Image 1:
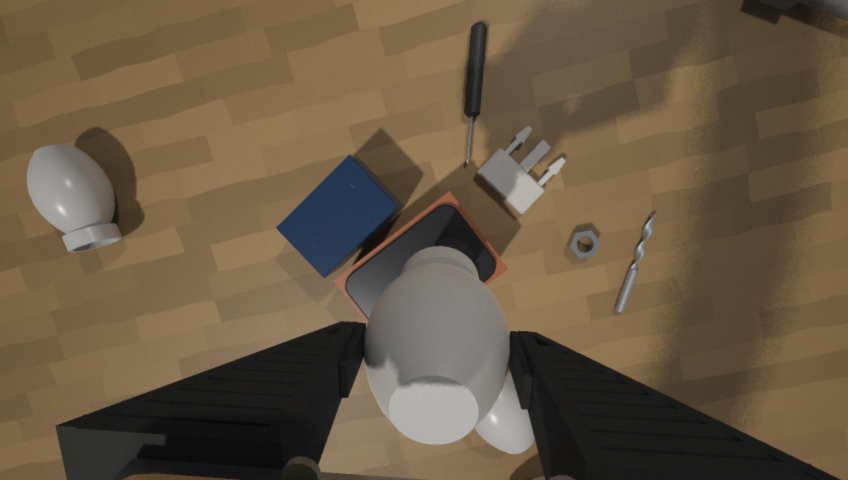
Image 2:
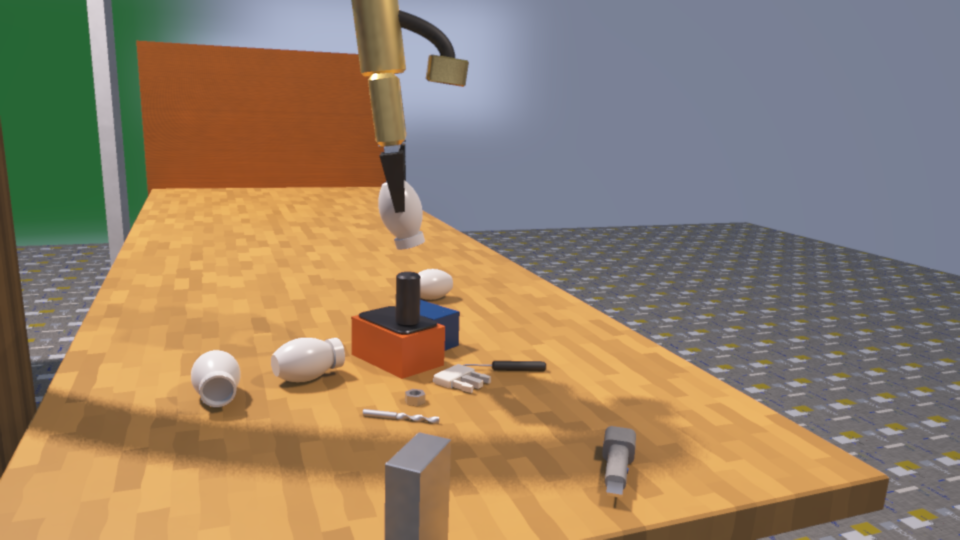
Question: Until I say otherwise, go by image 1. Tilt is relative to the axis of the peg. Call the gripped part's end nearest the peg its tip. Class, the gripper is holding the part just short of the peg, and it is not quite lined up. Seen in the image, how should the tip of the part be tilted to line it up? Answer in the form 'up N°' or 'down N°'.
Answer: down 17°
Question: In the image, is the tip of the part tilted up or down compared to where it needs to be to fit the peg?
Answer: up
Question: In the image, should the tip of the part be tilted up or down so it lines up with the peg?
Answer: down
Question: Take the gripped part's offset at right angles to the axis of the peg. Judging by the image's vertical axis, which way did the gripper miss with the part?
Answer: Up
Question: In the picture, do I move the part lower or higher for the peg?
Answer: Move it lower in the picture.
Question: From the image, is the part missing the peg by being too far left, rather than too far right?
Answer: Yes
